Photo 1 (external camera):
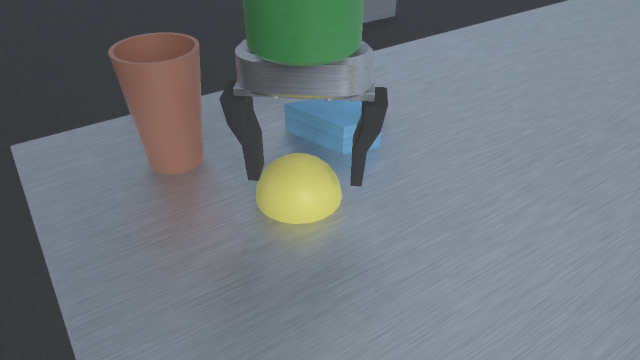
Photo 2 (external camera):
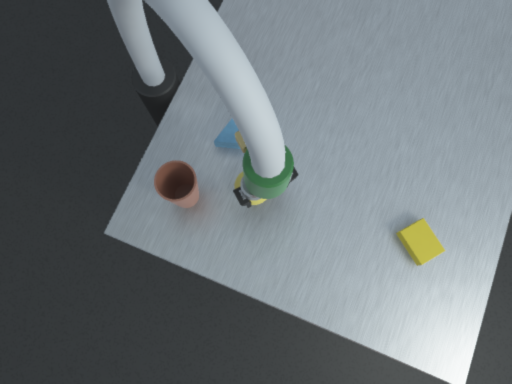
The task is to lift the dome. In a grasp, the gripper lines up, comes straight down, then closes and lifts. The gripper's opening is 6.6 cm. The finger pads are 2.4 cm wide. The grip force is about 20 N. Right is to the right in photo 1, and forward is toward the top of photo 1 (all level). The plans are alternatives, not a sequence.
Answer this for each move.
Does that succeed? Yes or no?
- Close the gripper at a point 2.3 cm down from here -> No
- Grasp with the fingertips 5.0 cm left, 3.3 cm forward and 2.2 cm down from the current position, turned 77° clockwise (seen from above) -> No
